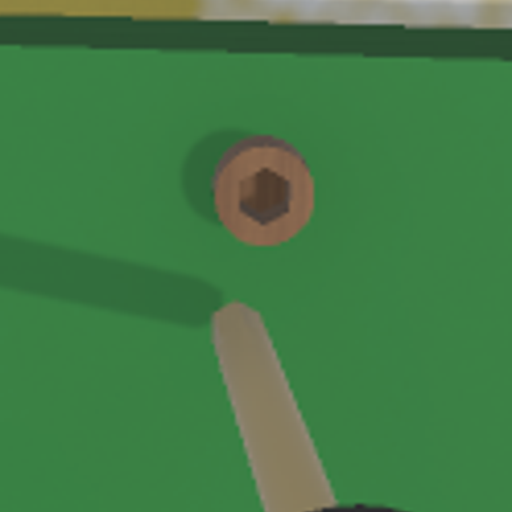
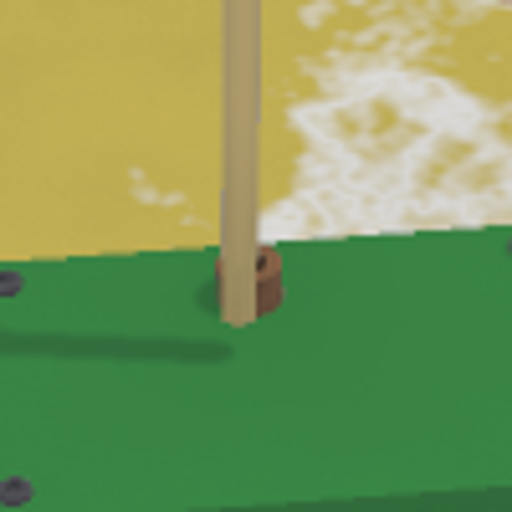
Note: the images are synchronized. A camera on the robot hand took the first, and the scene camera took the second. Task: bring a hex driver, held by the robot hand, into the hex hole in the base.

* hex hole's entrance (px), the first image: (264, 196)
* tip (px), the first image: (235, 325)
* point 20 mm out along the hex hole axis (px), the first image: (276, 243)
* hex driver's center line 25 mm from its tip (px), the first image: (262, 400)
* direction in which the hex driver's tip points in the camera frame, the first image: [-0.05, -0.38, 0.92]
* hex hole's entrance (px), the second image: (248, 262)
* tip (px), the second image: (238, 317)
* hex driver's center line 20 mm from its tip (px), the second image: (240, 193)
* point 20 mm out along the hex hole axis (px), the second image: (242, 140)
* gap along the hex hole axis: 0.2 mm
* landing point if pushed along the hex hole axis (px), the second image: (238, 318)
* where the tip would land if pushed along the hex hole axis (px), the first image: (235, 324)

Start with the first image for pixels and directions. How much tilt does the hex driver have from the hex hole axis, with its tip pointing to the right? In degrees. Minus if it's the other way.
-3

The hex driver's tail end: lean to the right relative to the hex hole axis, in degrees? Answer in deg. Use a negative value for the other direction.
3

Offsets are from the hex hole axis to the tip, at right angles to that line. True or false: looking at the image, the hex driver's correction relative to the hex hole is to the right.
True

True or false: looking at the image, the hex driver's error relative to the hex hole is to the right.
False

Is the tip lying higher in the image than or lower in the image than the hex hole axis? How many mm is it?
11.5 mm lower
